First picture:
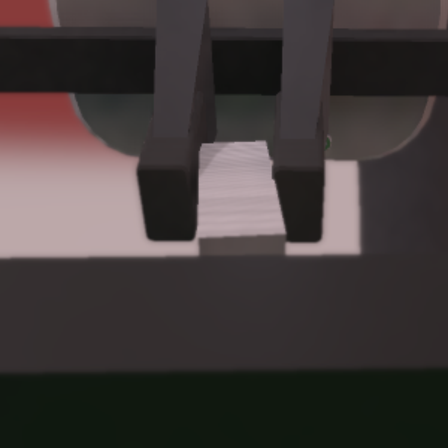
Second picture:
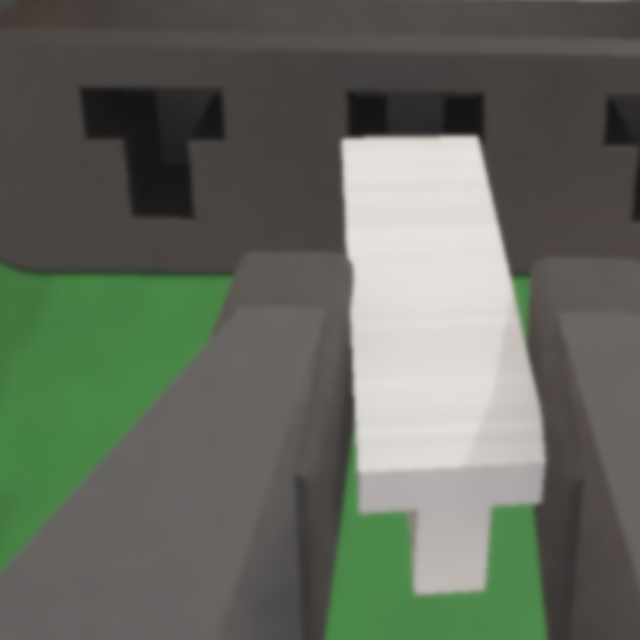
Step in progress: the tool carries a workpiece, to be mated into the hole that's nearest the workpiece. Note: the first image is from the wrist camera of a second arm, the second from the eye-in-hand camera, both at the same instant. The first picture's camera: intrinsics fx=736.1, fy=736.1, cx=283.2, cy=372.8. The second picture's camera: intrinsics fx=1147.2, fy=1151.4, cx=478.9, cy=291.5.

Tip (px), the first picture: (243, 275)
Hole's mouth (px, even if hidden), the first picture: (236, 325)
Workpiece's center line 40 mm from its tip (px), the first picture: (234, 177)
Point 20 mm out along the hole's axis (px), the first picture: (240, 237)
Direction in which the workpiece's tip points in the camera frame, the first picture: [0.09, 0.57, -0.82]
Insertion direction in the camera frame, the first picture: [0.02, 0.72, -0.70]
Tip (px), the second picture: (409, 195)
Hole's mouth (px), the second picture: (416, 159)
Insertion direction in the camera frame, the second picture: [-0.06, -0.44, 0.90]
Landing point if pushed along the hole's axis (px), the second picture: (409, 158)
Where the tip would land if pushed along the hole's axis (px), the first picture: (242, 324)

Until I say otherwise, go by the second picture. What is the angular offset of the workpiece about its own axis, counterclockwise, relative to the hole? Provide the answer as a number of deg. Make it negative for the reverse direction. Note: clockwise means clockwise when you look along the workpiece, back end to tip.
0

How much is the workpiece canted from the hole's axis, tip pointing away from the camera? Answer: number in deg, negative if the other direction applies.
-11

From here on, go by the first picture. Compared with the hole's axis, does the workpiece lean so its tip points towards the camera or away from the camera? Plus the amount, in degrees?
Towards, 11°

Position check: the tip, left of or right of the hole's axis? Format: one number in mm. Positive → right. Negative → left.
+0.7

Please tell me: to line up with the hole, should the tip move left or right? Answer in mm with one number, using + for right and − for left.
-0.7
